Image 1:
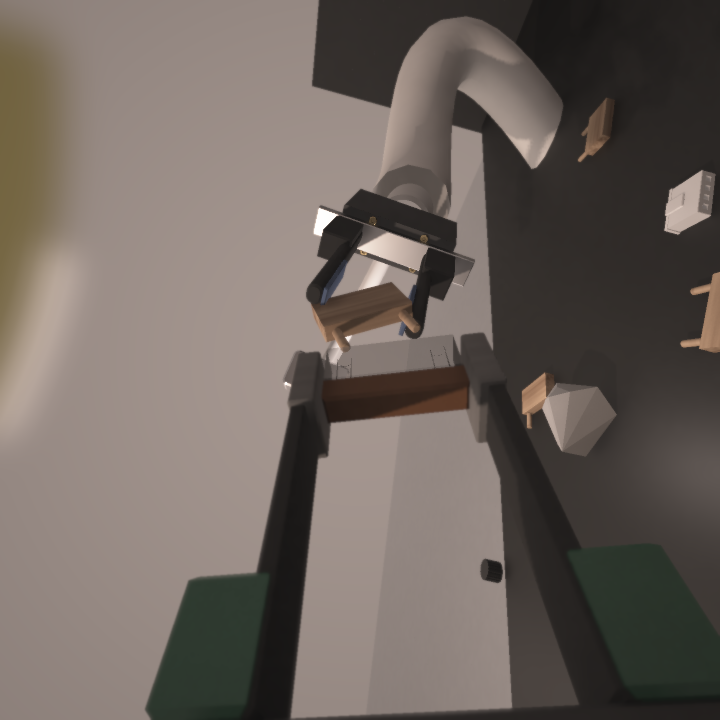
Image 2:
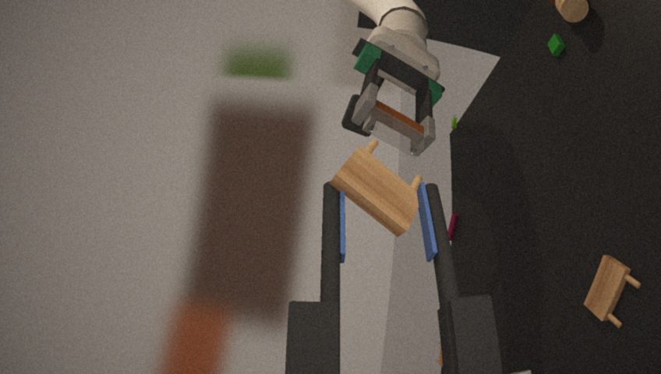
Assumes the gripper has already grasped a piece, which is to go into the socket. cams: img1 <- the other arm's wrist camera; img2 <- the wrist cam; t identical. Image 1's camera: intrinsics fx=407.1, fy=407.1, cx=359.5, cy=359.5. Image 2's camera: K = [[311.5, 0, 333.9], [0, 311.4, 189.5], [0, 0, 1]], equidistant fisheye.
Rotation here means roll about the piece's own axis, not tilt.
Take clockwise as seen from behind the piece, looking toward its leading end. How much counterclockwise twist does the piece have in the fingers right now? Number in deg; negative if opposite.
-25.8

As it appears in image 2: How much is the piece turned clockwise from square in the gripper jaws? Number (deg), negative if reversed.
+25.8
